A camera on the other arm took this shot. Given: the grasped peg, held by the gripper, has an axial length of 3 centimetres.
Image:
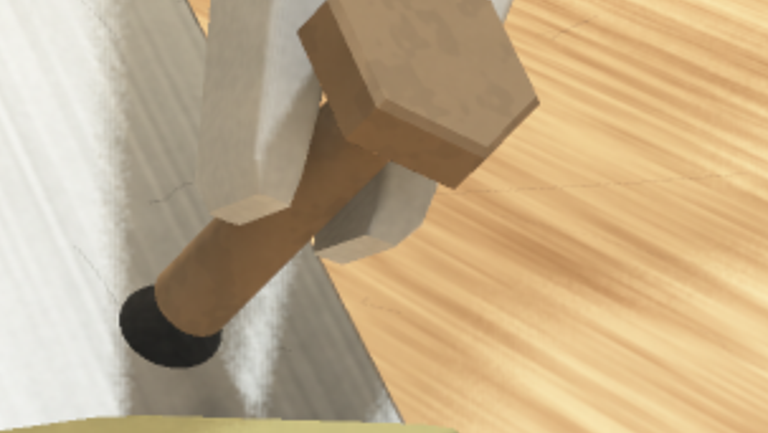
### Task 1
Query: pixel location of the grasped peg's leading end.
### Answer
(190, 301)
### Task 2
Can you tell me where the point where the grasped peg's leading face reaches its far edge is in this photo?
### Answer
(201, 273)
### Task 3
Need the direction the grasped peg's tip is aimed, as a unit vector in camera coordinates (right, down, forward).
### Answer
[-0.62, 0.55, 0.56]
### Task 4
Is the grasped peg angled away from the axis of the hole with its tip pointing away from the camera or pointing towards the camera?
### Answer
towards
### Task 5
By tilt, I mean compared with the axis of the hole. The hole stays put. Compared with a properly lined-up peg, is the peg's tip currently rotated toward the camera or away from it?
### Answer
The tip is rotated 3.8° toward the camera.
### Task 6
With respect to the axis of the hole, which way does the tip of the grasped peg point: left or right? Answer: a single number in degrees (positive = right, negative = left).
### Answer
-15.7
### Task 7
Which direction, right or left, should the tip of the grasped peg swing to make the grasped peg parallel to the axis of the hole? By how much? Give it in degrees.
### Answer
right, 15.7°
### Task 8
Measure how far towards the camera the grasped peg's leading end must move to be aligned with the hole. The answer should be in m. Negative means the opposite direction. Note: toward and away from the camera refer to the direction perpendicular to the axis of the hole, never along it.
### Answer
-0.0001
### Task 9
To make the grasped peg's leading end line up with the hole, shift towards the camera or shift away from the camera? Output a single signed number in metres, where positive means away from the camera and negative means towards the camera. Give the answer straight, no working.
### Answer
0.0001
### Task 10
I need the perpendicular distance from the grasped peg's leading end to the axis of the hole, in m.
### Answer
0.0006 m
